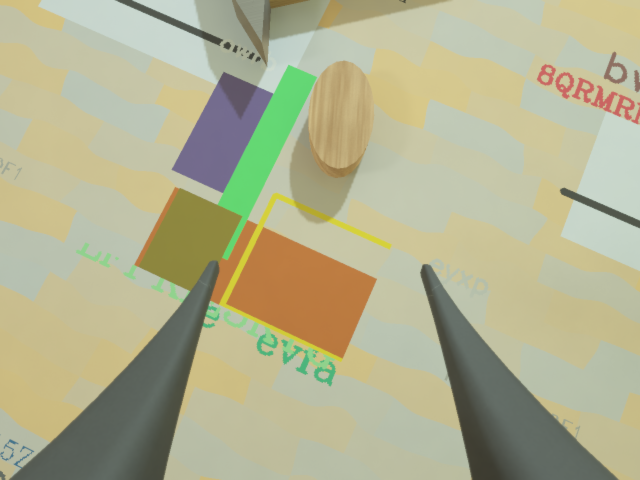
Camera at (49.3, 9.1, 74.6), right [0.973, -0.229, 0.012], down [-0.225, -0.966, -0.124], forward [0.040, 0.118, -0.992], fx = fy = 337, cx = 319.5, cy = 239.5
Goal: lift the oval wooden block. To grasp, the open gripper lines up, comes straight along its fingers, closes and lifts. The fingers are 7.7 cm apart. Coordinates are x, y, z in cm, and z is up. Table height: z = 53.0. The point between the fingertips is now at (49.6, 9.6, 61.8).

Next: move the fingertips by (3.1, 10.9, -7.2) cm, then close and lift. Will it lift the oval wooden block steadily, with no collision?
Yes.

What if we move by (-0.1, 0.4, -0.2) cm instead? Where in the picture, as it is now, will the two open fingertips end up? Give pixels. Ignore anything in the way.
(214, 256) and (413, 260)

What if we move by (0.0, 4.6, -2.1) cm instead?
(212, 168) and (380, 171)

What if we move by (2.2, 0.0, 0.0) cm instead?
(276, 251) and (477, 255)
